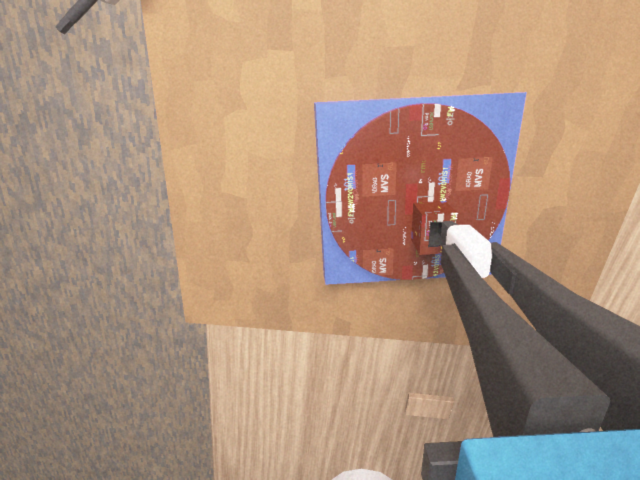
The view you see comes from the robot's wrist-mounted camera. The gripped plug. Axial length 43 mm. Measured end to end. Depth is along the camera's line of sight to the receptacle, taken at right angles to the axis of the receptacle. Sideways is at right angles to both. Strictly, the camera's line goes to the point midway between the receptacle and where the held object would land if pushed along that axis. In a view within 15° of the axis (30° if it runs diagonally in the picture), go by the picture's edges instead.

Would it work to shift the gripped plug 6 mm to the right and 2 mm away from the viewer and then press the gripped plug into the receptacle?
No. That move goes the wrong way. Swing the gripped plug's tail end 3° to the left, pivoting on its tip. Shift the gripped plug 6 mm to the left and 2 mm away from the viewer. Then push it straight in.
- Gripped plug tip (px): (448, 232)
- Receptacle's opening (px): (438, 234)
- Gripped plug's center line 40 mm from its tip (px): (478, 262)
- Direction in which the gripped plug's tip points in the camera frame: [-0.07, -0.40, 0.92]
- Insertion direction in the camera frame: [-0.03, -0.43, 0.90]
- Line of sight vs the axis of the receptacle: 31°
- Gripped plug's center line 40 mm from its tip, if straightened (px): (475, 265)
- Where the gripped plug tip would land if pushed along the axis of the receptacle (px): (443, 226)
